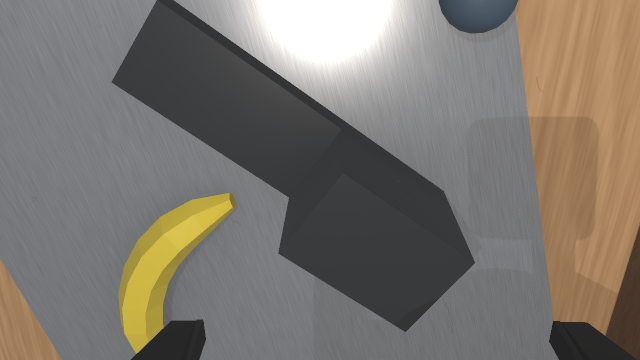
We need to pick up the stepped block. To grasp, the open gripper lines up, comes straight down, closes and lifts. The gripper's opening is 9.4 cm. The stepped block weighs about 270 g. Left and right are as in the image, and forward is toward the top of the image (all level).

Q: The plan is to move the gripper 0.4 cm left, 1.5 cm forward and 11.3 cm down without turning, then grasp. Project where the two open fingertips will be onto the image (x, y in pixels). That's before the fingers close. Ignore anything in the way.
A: (250, 140) and (455, 139)

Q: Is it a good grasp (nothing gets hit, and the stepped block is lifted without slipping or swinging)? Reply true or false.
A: false
